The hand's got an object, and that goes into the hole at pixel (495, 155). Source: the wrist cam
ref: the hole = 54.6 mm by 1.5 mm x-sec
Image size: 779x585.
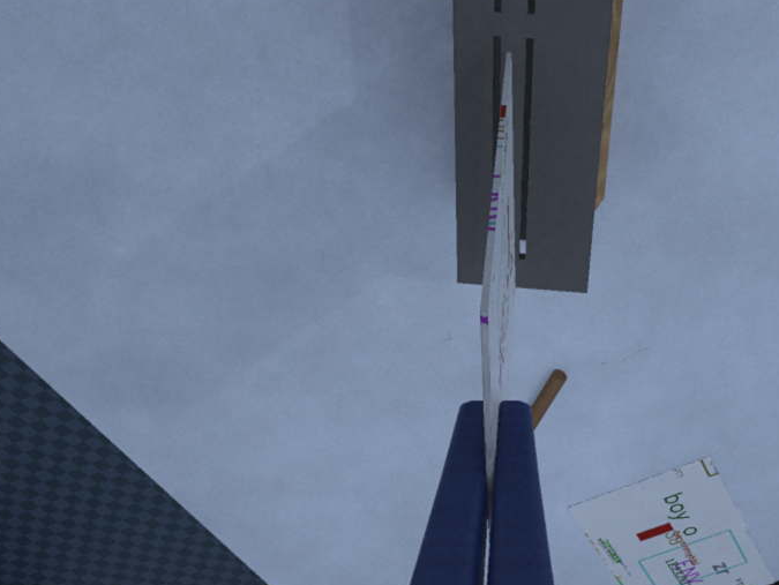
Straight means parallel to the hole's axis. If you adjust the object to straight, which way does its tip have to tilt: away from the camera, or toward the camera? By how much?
Toward the camera, 6 degrees
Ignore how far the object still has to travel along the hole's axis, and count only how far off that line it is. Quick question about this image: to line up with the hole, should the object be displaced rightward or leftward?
It should be displaced leftward.
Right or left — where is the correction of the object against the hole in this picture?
Left
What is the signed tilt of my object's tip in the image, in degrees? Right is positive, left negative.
-3°
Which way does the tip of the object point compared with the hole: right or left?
Left
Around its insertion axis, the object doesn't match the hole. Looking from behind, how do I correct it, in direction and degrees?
Clockwise by 3°
